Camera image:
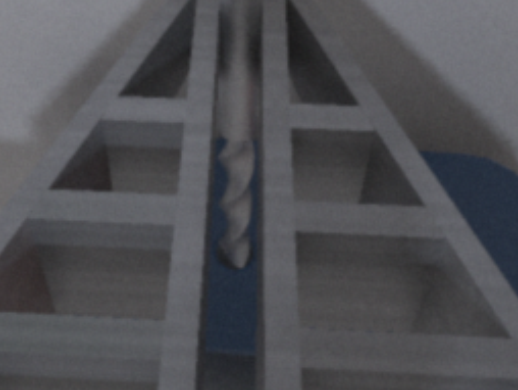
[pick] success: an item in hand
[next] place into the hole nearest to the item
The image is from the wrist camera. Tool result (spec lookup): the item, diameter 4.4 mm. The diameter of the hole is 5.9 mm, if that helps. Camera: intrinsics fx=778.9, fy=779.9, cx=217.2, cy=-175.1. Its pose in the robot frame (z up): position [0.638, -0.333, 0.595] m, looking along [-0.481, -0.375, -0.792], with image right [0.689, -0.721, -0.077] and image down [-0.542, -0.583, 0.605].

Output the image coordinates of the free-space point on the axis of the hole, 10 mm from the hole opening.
(234, 216)

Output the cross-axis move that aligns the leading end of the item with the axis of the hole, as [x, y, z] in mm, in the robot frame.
[-0.1, 0.1, -4.3]

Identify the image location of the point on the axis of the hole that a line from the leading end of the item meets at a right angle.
(234, 222)

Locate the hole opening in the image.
(234, 248)

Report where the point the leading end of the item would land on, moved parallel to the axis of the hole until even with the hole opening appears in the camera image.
(233, 278)

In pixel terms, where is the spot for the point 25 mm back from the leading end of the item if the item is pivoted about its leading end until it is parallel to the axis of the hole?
(233, 159)

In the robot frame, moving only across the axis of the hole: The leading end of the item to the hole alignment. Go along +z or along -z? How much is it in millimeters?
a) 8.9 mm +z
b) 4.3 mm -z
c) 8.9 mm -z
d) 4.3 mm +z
b

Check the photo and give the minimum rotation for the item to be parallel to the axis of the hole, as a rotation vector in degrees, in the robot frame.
[0, 0, 1]

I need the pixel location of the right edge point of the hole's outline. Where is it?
(254, 248)

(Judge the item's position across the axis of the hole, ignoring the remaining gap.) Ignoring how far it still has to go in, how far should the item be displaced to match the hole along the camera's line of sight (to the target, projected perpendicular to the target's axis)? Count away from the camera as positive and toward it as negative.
+4.3 mm

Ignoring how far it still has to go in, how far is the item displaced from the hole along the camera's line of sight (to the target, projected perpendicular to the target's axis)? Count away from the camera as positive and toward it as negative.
-4.3 mm

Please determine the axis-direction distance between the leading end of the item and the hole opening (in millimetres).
8.1

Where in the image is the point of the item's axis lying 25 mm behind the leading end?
(236, 159)

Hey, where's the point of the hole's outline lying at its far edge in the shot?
(234, 229)

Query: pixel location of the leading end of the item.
(233, 253)

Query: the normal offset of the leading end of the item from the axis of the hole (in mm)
4.3
